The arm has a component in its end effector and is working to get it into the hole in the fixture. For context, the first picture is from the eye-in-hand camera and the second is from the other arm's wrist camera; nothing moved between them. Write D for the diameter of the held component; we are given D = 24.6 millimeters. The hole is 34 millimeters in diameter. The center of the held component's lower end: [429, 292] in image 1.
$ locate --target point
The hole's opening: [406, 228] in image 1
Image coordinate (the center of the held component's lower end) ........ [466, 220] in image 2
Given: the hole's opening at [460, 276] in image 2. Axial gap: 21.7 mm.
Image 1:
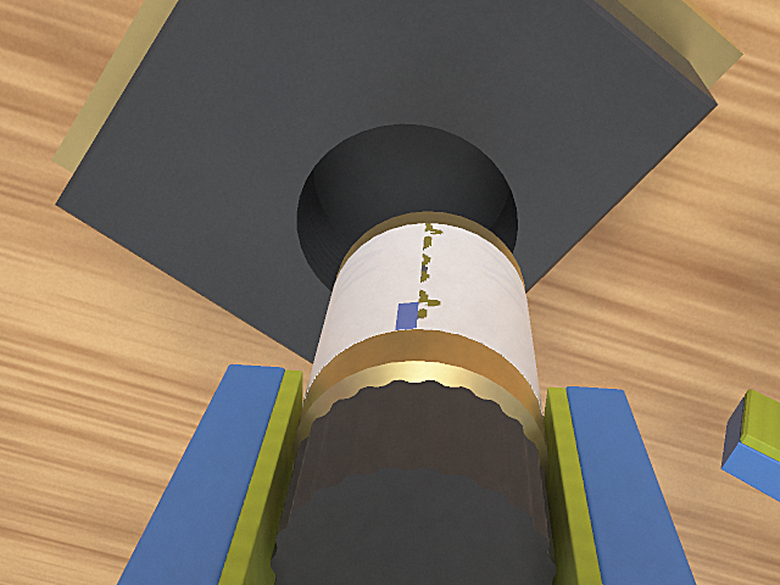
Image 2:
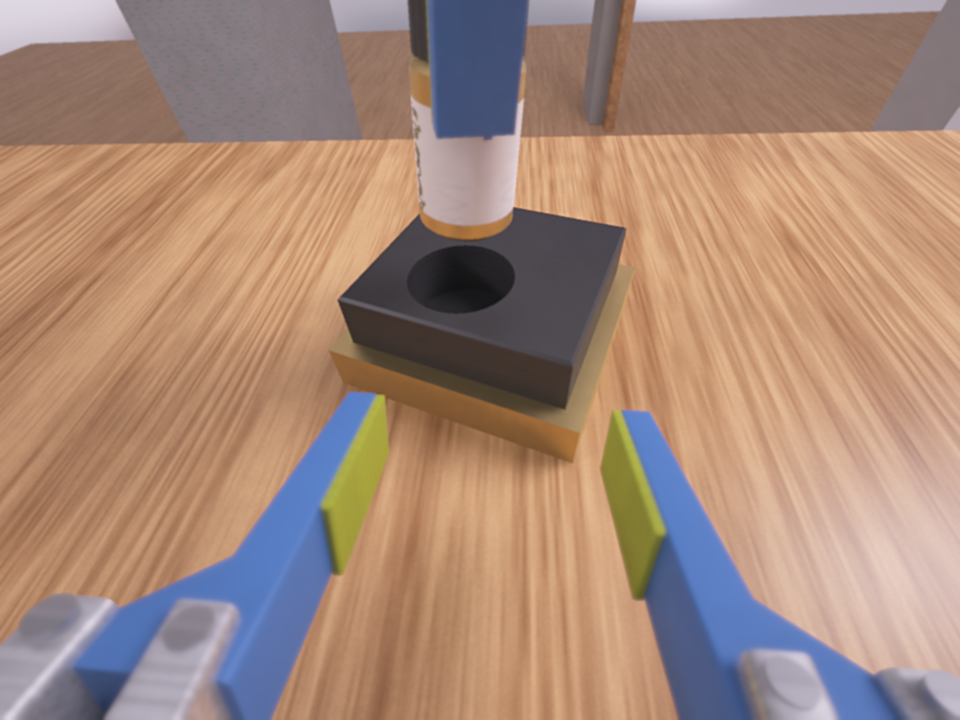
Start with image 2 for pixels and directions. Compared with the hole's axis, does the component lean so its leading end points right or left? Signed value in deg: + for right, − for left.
-4
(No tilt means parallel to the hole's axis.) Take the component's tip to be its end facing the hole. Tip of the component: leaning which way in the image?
Left
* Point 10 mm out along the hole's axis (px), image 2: [458, 249]
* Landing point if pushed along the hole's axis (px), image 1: [433, 215]
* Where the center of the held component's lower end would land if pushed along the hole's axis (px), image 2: [470, 283]
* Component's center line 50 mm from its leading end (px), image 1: [412, 576]
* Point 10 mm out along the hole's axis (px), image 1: [403, 261]
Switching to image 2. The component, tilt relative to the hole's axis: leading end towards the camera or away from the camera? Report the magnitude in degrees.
Towards, 1°
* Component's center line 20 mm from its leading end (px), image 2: [467, 143]
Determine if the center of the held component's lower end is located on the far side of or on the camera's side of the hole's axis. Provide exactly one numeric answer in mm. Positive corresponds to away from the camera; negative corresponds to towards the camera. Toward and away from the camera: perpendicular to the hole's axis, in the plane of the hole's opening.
-4
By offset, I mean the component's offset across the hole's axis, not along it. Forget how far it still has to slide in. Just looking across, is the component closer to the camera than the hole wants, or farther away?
closer
